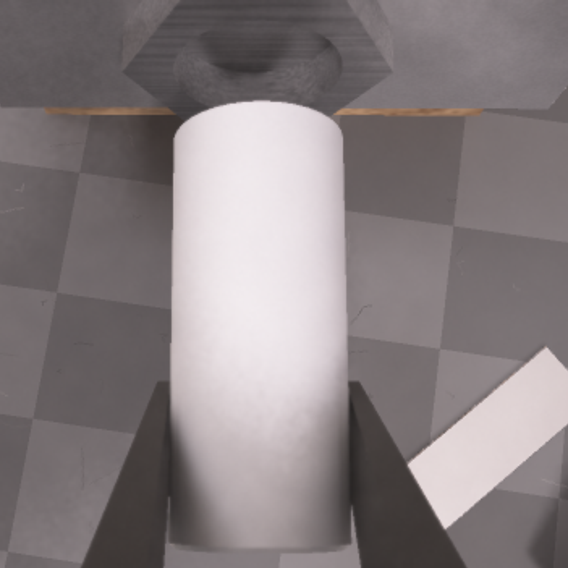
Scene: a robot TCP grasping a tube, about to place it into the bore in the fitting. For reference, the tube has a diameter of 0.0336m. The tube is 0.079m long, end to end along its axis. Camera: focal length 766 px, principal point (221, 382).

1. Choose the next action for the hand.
It's lined up and straight, so guide it straight in.
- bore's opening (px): (257, 72)
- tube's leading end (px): (257, 144)
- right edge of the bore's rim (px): (341, 70)
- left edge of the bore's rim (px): (174, 74)
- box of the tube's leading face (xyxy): [174, 101, 342, 178]
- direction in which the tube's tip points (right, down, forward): [0.00, -0.99, 0.15]
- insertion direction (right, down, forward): [0.00, -0.99, 0.15]
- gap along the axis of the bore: 16 mm
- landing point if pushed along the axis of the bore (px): (257, 72)
